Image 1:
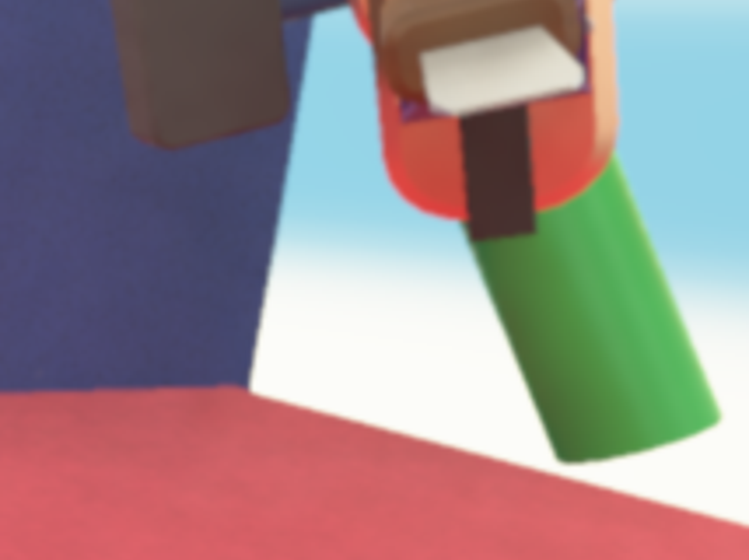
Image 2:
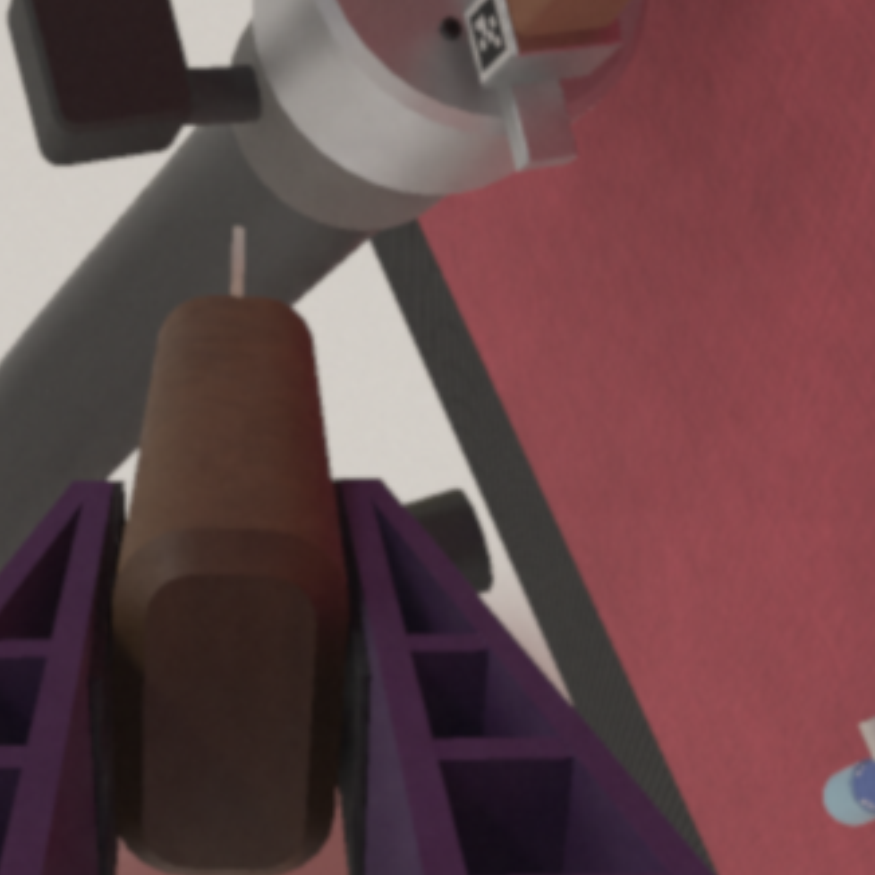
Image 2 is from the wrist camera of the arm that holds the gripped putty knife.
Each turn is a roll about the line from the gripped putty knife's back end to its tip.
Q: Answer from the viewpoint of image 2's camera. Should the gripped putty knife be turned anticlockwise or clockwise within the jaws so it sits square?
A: Anticlockwise
